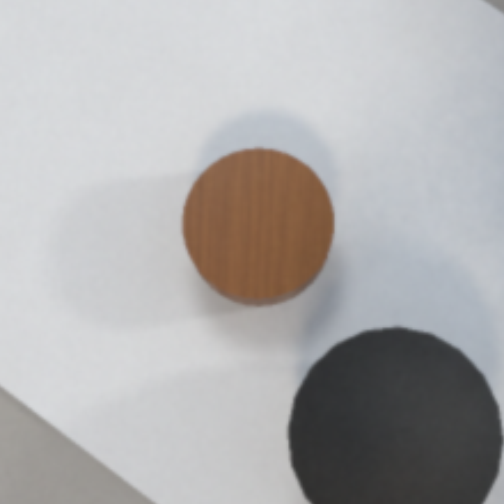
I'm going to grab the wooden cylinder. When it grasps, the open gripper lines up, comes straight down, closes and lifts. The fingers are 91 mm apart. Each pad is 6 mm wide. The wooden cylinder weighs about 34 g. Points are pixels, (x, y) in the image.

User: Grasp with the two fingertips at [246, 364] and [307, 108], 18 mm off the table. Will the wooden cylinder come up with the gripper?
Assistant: Yes.
